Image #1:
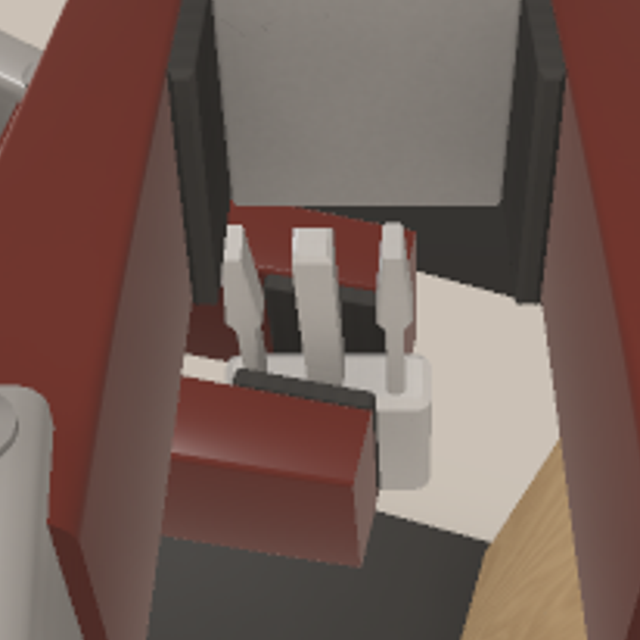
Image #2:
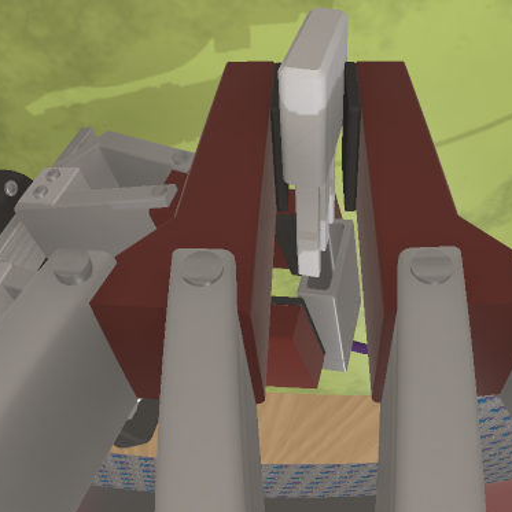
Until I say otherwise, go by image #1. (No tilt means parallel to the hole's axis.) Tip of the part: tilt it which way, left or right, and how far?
2° to the right
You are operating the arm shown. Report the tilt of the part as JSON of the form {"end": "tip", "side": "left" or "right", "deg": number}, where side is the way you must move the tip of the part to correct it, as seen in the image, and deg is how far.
{"end": "tip", "side": "right", "deg": 2}
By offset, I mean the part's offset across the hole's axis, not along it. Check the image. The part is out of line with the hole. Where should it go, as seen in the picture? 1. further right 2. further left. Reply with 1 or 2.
1
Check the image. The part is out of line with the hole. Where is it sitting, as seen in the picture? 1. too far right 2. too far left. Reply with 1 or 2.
2
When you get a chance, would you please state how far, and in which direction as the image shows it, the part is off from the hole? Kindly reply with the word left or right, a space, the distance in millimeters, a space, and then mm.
left 5 mm
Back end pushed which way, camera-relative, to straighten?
Toward the camera.
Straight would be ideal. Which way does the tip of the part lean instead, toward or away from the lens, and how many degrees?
Toward the lens, 6°
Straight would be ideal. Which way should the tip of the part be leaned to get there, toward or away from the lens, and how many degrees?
Away from the lens, 6°
